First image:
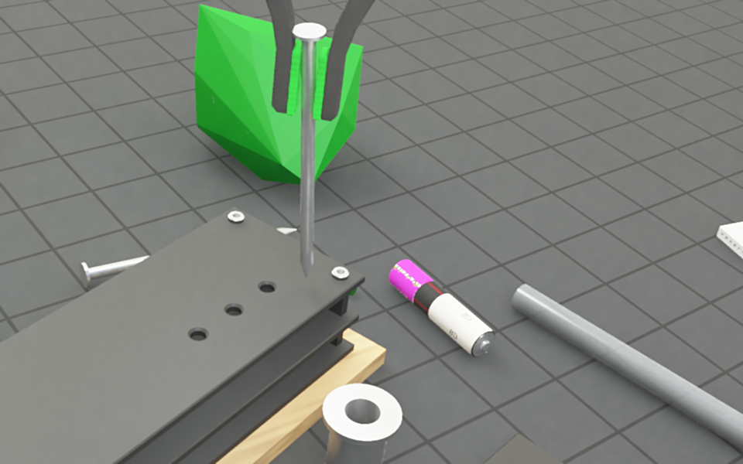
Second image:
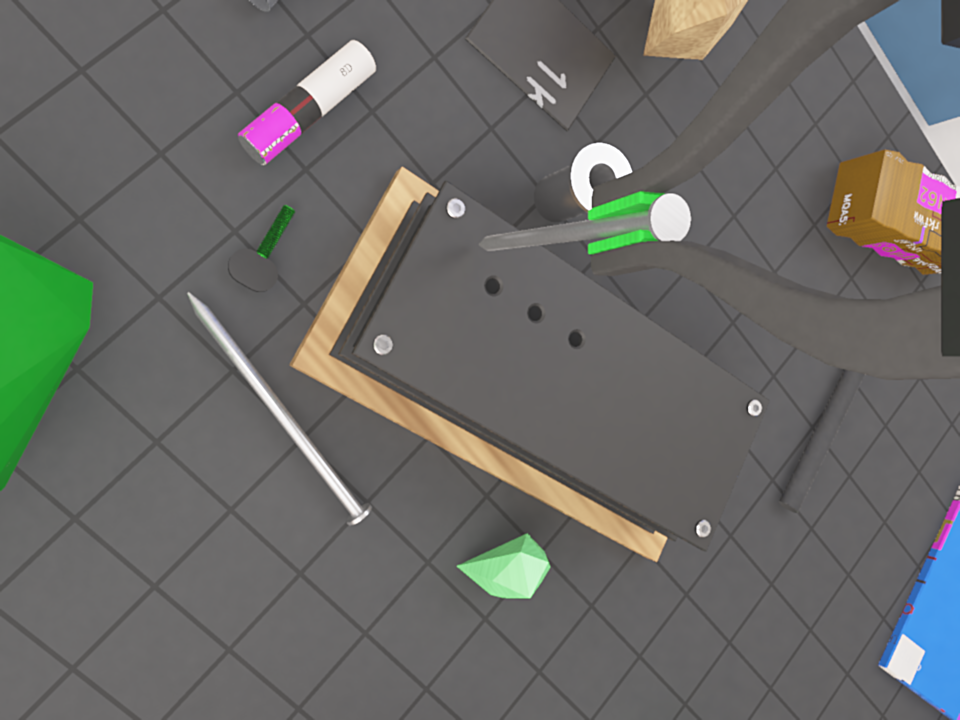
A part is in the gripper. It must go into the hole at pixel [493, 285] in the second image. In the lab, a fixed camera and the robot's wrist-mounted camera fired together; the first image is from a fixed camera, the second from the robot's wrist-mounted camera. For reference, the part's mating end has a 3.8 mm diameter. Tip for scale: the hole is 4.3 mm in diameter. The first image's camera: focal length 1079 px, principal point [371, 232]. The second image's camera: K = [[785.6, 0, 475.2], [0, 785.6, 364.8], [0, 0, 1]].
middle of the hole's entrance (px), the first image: [267, 286]
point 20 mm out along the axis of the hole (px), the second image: [527, 278]
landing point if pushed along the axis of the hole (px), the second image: [476, 245]
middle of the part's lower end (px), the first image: [306, 277]
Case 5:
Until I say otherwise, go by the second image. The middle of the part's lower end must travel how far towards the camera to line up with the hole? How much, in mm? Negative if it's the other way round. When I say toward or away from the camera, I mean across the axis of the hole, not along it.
-1.6
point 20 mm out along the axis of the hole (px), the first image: [272, 230]
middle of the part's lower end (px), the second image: [479, 244]
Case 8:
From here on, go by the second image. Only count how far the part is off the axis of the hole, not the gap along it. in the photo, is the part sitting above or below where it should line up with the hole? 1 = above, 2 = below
1
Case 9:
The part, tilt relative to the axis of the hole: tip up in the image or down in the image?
up
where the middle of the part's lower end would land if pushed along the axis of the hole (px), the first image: [305, 282]
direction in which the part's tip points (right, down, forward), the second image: [-0.42, -0.08, 0.91]
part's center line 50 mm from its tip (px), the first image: [308, 129]
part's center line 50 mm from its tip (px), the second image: [581, 230]
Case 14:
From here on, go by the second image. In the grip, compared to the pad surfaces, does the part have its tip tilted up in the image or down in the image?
up
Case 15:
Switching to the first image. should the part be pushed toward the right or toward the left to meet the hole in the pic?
toward the left
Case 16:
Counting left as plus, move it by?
11.0 mm
